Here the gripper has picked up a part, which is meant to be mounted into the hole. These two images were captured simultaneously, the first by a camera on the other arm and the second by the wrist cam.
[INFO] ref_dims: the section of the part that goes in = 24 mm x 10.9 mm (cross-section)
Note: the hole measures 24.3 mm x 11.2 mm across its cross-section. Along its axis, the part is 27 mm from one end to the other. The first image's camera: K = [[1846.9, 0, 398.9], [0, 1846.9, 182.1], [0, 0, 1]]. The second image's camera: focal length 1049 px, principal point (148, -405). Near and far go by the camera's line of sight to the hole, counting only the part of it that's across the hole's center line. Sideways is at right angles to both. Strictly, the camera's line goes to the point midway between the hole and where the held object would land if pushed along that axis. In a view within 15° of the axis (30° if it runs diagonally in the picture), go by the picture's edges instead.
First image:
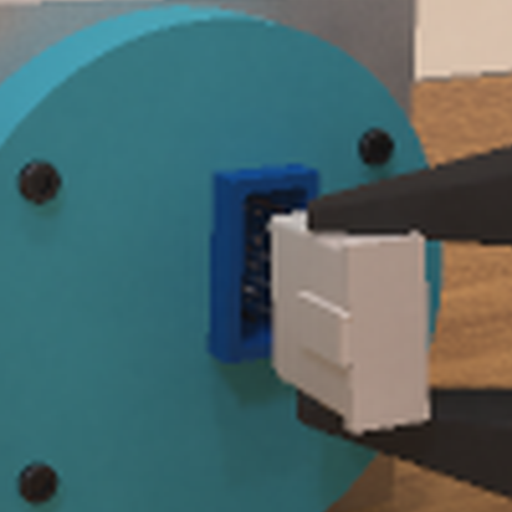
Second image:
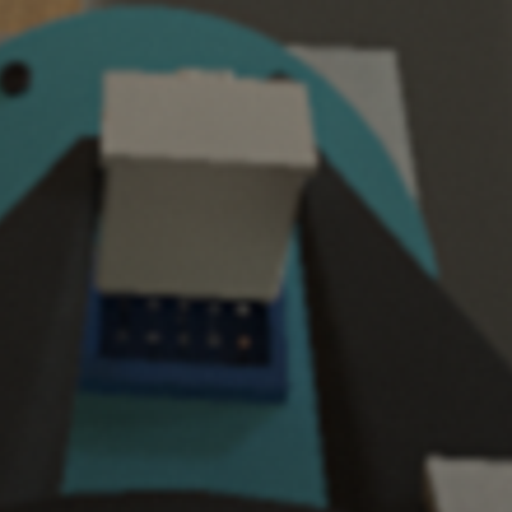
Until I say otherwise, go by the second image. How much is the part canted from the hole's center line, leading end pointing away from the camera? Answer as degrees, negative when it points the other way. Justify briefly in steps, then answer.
If it were straight, the part would be seen about 23° from end-on
It's seen about 33° from end-on
Its tail end leans 33 - 23 = 10° away from the camera, so its leading end points towards the camera
Final answer: -10

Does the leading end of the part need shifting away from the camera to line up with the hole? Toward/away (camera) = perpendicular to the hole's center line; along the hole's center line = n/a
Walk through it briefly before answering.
The second image: leading end at (185, 254), hole at (183, 317)
The first image: leading end at (306, 292), hole at (273, 267)
Let g be the gap along the axis, d the offset away from the second image's camera, and s the offset to the right in the second image
s ≈ -0.2 mm
In the second image it looks 7.0 mm out along the axis: 0.36 g + 0.93 d = 7.0
In the first image it looks 5.9 mm out along the axis: 0.58 g - 0.73 d - 0.35 s = 5.9
Solving: g = 13.1 mm, d = 2.4 mm
Final answer: No

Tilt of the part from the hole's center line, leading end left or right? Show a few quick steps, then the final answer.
Leading end at (185, 254)
20 mm back along its center line: (201, 155)
If it were straight, that would be at (189, 178)
The difference has a component of 10.4 px right
At about 8.07 px/mm, that's 10.4 / 8.07 = 1.3 mm
Its tail end leans asin(1.3 / 20) = 4° that way, so its leading end points left
Final answer: Left

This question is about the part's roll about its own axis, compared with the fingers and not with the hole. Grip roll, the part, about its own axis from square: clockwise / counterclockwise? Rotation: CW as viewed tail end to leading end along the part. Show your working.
Across its leading end, its midline runs from (96, 249) to (274, 259)
Square in the fingers, that would run from (96, 244) to (274, 263)
So it's rolled about 3° counterclockwise
Final answer: Counterclockwise
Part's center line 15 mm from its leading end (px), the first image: (350, 314)
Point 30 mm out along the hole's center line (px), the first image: (387, 320)
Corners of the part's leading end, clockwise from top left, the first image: (268, 216), (337, 207), (342, 366), (274, 377)
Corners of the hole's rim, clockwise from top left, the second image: (100, 268), (269, 277), (273, 369), (92, 358)
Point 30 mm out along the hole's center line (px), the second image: (189, 212)
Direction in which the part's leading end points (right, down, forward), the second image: [-0.08, 0.90, 0.44]
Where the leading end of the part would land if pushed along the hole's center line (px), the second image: (183, 296)
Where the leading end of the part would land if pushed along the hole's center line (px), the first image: (259, 270)
